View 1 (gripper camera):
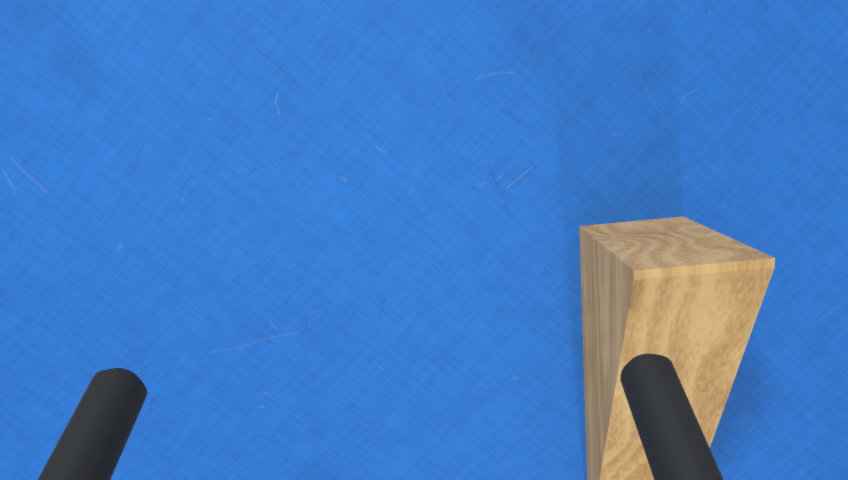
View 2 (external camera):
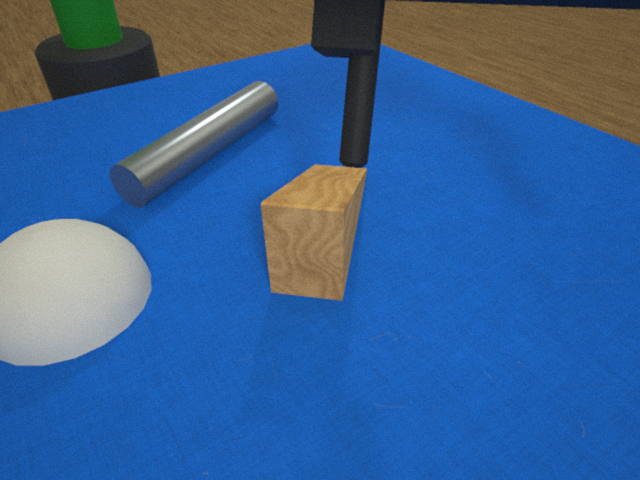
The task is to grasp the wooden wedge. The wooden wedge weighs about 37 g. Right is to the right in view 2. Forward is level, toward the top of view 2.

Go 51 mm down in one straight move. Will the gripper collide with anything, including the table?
Yes
